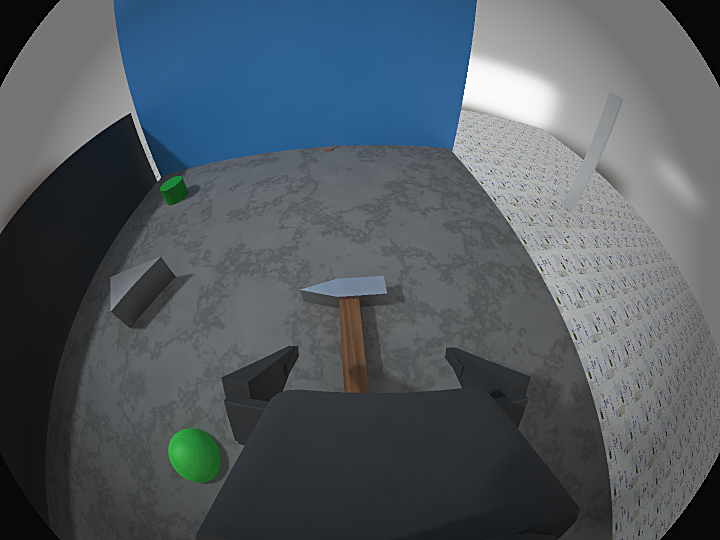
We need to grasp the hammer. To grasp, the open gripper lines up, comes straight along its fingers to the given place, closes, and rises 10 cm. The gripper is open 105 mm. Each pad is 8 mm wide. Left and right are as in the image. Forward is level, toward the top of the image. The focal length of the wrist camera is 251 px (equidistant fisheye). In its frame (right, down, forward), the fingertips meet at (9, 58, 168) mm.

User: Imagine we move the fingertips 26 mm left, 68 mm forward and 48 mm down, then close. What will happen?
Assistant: It's held firmly, and lifts cleanly.
